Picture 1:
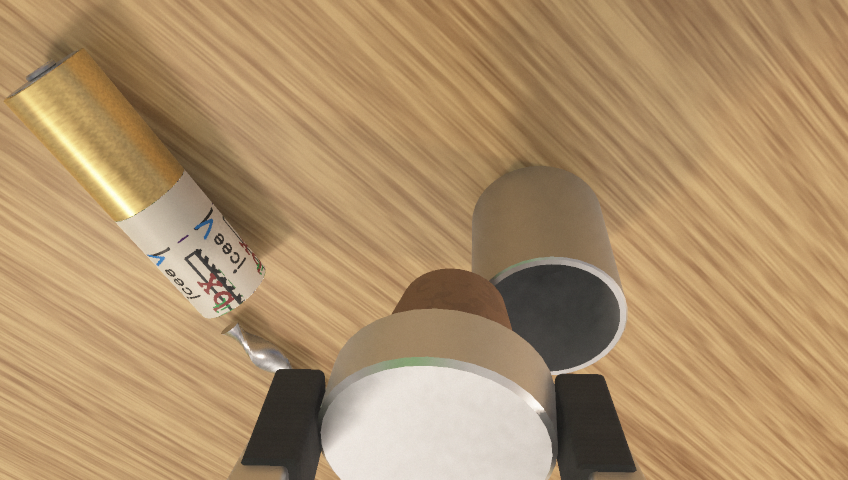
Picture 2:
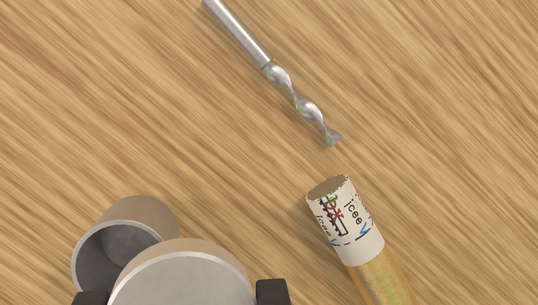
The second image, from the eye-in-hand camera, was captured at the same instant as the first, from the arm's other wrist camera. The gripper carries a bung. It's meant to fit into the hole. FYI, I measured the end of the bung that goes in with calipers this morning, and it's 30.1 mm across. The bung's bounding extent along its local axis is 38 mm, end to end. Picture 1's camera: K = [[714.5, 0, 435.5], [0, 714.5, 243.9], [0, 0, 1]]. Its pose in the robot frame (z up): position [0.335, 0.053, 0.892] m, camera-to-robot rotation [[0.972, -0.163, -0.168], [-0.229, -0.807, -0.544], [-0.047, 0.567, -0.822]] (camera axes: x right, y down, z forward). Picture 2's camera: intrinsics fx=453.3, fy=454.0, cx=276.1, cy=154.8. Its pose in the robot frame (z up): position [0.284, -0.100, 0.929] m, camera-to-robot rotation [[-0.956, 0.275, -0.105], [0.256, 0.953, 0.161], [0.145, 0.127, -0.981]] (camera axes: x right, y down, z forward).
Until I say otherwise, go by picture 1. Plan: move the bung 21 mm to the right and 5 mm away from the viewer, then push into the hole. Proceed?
Not yet. Swing the bung's tail end 3.2 deg to the right, pivoting on its leading end. Then make that move, and push it straight in.
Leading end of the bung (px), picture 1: (453, 310)
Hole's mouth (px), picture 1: (548, 320)
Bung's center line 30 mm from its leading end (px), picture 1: (439, 416)
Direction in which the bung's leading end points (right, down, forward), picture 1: [0.10, -0.56, 0.82]
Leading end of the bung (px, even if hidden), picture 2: (183, 274)
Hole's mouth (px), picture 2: (121, 267)
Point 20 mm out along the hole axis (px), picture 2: (109, 291)
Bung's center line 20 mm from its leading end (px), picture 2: (183, 298)
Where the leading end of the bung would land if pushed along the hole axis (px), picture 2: (183, 272)
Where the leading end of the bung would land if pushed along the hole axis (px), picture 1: (453, 305)
